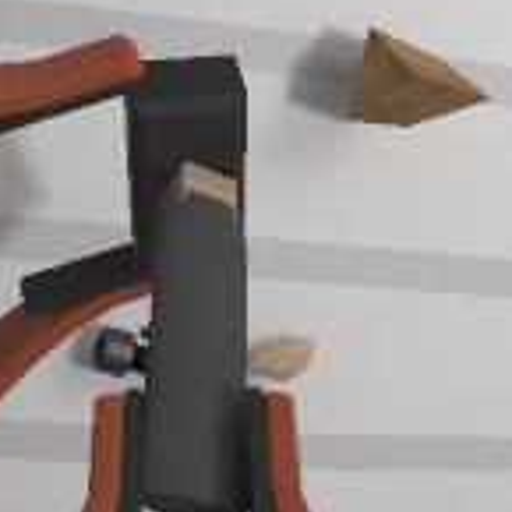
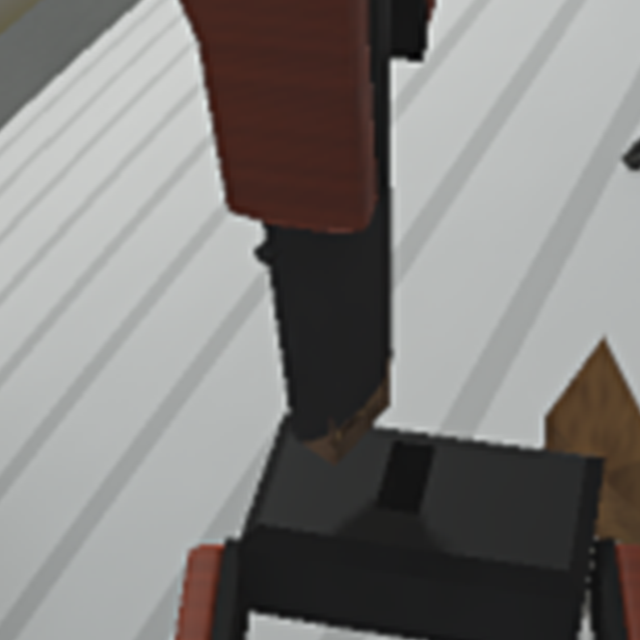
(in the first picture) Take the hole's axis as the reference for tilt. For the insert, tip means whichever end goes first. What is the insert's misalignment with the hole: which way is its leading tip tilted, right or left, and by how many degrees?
Right, 10 degrees

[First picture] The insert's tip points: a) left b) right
b

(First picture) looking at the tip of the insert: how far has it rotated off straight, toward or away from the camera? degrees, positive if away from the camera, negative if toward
-2°

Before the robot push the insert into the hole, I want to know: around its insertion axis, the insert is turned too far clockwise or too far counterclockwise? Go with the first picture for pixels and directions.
Too far clockwise

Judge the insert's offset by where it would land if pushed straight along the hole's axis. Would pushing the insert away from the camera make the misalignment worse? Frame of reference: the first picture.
No

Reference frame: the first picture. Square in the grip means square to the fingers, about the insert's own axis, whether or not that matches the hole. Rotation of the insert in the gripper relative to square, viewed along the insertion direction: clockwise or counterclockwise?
Clockwise

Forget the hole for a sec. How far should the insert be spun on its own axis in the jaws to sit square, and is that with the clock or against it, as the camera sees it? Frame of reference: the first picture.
26 degrees against the clock

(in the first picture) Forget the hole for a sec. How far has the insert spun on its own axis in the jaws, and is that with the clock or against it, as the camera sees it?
26 degrees with the clock
